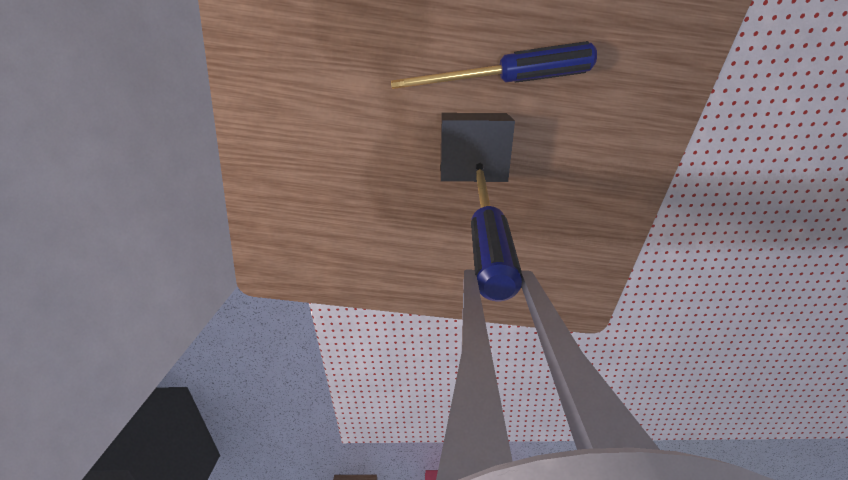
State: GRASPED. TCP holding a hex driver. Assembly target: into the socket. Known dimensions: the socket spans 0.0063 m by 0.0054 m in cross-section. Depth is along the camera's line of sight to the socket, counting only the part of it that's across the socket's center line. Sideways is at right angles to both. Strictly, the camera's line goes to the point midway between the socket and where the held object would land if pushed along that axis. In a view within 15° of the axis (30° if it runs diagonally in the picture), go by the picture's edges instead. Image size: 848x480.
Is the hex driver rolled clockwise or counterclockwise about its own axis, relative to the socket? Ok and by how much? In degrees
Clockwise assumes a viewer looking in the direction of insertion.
Unclear from this view: probably between 11 degrees clockwise and 20 degrees counterclockwise. I'd look again from closer, or from another side.
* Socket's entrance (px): (479, 167)
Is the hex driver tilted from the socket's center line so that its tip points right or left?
Right
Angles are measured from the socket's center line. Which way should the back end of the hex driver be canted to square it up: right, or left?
It should be canted right.
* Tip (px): (479, 172)
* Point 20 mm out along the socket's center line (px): (482, 175)
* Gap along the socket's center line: 4 mm
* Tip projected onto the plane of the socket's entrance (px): (479, 171)
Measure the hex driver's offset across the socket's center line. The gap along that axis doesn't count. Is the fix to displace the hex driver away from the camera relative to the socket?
No
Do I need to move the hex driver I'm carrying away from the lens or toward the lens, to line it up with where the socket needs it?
I need to move it toward the lens.
